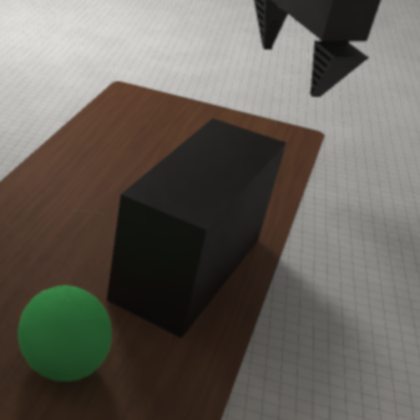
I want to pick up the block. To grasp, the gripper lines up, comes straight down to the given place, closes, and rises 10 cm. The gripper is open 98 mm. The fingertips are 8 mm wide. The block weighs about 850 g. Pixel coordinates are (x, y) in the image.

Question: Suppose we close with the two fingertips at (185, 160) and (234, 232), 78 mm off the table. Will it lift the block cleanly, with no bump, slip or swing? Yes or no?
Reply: No
